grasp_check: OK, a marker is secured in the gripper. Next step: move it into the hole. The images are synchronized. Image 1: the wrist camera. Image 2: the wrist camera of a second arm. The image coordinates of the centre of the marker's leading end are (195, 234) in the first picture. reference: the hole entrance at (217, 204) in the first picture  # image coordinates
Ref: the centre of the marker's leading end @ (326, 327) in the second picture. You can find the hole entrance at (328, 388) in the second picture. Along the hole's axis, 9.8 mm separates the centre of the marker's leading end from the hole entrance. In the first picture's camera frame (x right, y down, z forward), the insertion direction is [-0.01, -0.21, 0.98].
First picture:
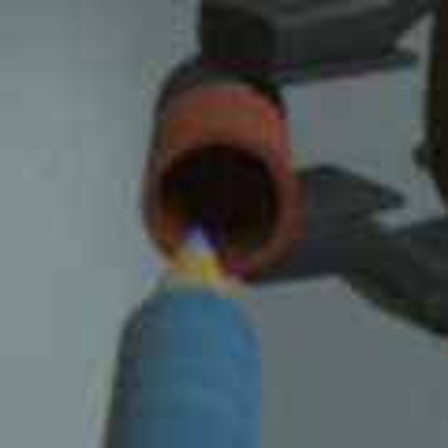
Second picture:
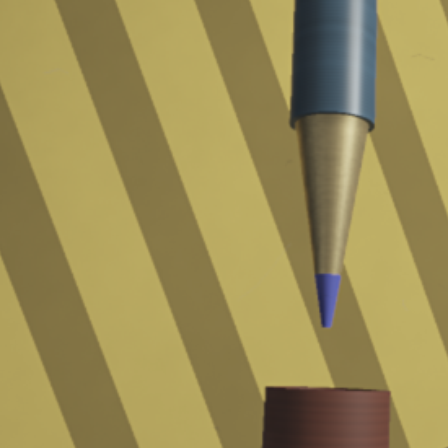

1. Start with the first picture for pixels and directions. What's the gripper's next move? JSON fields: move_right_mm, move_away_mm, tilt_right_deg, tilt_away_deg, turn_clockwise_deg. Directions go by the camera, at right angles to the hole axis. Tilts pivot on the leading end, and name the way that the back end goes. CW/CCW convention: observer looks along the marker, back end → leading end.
{"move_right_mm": 2.6, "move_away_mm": -0.7, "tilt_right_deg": 0, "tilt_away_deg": -1, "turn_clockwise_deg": 0}
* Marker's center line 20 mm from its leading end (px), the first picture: (191, 297)
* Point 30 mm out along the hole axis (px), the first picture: (215, 291)
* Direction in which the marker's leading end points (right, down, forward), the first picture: [-0.01, -0.23, 0.97]
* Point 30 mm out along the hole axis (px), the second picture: (335, 203)
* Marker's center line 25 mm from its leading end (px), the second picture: (330, 179)
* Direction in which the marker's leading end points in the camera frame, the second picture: [-0.03, 0.99, -0.16]
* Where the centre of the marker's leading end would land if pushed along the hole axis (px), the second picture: (323, 388)
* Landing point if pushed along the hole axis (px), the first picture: (197, 208)
